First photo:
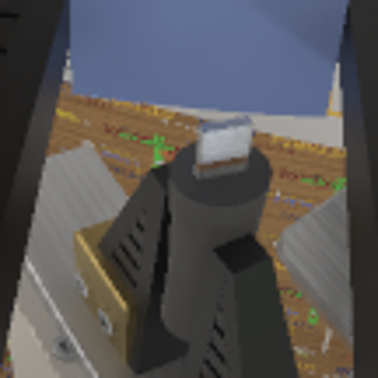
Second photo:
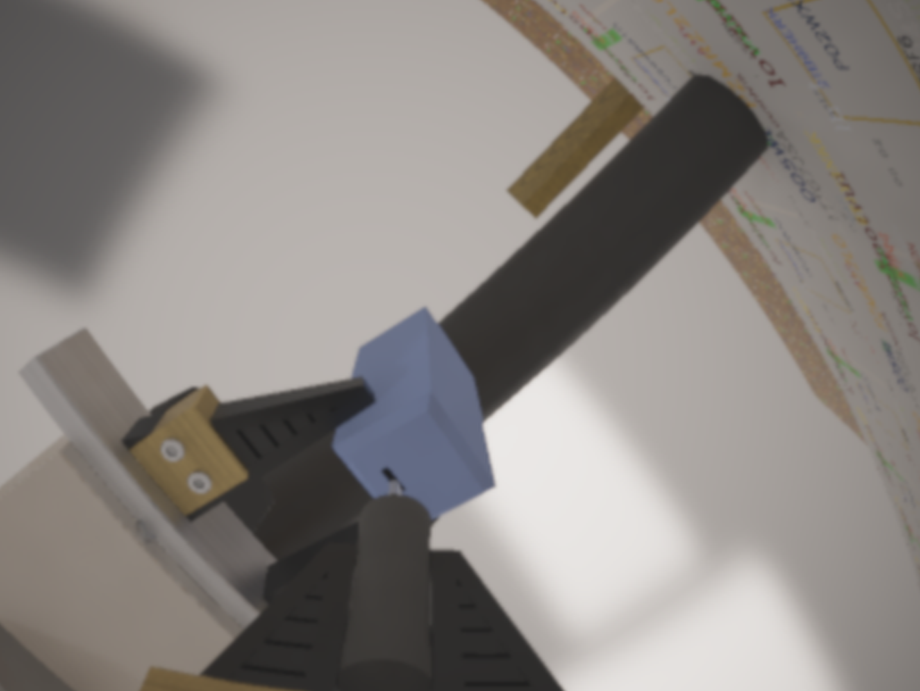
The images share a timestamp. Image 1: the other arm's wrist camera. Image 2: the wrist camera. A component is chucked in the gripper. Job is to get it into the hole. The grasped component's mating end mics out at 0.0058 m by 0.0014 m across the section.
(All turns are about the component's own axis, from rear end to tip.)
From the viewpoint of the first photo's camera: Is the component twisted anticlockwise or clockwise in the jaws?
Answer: clockwise
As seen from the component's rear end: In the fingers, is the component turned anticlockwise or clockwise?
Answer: anticlockwise
